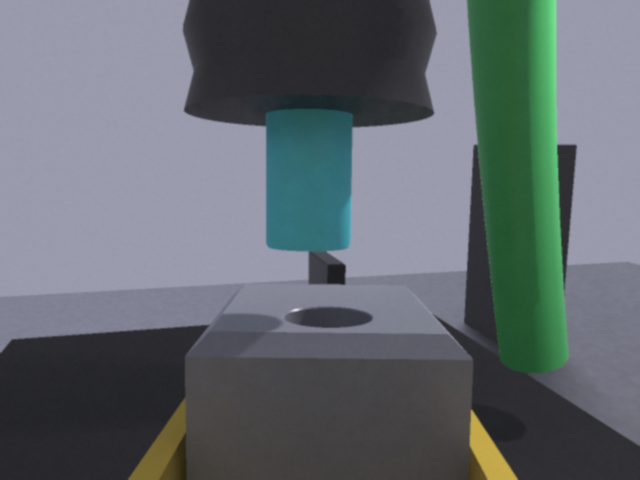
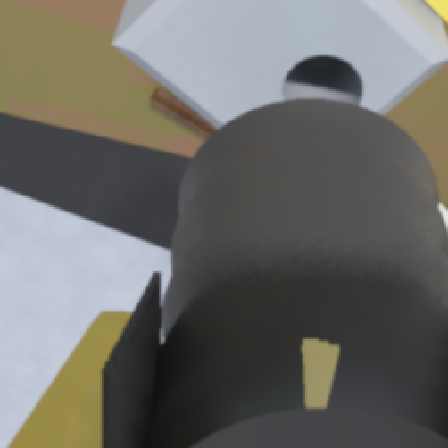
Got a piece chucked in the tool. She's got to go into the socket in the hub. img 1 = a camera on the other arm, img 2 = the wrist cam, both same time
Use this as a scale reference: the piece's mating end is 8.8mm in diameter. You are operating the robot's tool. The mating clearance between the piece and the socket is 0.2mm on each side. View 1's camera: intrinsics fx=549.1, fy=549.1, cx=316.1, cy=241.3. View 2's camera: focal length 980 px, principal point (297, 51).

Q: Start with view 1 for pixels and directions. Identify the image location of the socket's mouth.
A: (327, 316)
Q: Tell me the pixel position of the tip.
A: (308, 246)
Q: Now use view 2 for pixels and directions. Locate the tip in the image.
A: (306, 133)
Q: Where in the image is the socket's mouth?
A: (322, 91)
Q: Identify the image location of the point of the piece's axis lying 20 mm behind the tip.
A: (310, 254)
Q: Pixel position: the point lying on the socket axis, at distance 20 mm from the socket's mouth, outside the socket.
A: (330, 197)
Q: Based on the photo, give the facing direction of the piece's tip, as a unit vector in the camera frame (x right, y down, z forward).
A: [-0.01, -0.47, 0.88]
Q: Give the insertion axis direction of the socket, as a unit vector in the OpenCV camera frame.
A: [-0.01, -0.47, 0.88]
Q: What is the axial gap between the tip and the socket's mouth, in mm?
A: 7.2
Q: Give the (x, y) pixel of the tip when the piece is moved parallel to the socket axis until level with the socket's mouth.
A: (304, 98)
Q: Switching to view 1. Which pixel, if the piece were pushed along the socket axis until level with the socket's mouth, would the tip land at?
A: (307, 314)
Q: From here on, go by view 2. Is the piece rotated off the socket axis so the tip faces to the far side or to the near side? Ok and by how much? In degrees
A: 0°
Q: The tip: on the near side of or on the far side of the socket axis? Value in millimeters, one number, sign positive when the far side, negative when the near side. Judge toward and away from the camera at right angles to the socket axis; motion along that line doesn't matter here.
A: 0.9
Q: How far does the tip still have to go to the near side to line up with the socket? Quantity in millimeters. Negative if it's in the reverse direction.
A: 0.9
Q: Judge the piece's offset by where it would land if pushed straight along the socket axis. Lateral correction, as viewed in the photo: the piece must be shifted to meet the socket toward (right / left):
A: Right
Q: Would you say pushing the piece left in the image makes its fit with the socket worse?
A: Yes
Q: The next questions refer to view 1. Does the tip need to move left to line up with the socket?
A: No
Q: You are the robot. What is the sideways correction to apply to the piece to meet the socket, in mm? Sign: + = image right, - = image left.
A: +2.1 mm
